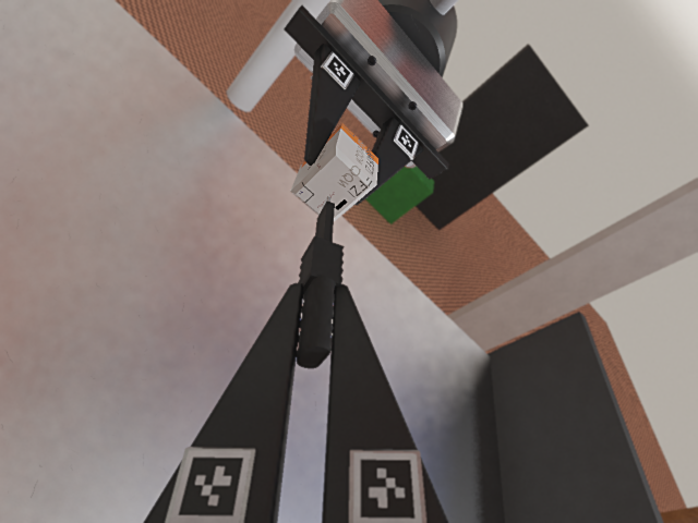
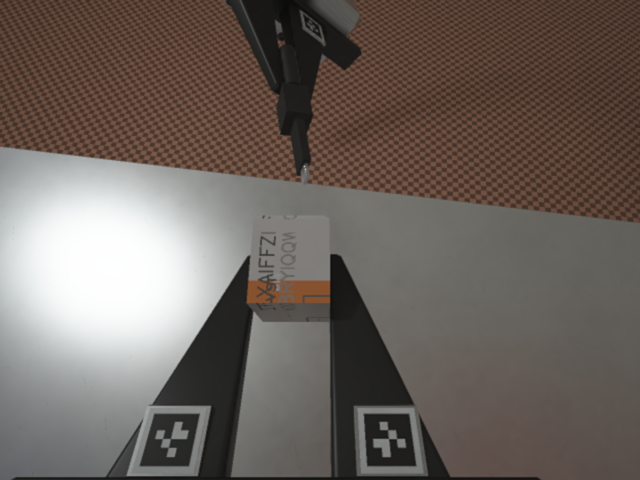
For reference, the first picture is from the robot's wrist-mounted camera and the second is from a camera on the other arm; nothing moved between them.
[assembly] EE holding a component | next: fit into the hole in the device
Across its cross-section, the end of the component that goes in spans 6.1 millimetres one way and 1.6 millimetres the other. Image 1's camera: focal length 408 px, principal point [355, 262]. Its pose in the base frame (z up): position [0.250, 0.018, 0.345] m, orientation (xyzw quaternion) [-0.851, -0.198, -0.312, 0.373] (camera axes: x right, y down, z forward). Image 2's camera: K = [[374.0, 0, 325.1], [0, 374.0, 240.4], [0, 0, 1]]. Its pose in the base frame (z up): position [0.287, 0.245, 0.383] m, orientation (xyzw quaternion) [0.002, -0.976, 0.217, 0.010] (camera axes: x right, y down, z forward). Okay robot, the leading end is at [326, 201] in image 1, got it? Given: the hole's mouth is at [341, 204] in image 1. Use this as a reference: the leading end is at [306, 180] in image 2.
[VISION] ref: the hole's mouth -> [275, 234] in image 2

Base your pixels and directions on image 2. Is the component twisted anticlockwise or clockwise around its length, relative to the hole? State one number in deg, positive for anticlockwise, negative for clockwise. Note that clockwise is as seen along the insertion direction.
+17.9
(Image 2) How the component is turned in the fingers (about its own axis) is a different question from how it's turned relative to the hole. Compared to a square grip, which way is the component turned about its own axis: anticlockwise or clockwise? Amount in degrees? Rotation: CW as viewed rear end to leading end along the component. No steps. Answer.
25.3° clockwise
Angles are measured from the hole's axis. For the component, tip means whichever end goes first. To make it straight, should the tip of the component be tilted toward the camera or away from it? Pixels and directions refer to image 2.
The tip should be tilted 5.6° away from the camera.
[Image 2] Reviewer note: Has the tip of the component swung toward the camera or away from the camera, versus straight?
The tip has swung 5.6° toward the camera.
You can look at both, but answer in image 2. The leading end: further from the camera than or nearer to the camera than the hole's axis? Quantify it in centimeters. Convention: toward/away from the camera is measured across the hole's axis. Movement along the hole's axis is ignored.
0.79 cm nearer
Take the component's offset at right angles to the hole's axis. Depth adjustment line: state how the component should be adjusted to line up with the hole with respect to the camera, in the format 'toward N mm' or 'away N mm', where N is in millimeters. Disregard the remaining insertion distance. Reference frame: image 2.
away 7.9 mm
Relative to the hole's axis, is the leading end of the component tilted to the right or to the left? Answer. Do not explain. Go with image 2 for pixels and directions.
Right
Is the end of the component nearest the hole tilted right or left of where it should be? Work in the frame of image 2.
right
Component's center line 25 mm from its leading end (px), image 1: [322, 244]
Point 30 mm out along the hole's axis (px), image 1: [334, 241]
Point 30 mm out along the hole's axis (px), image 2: [278, 168]
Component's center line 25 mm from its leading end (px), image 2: [297, 132]
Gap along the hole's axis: 2.01 cm
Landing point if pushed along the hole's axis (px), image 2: [305, 227]
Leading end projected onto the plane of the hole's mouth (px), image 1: [332, 179]
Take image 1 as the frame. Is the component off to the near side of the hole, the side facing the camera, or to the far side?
near
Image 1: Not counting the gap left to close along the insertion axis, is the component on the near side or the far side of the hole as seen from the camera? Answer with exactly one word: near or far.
near
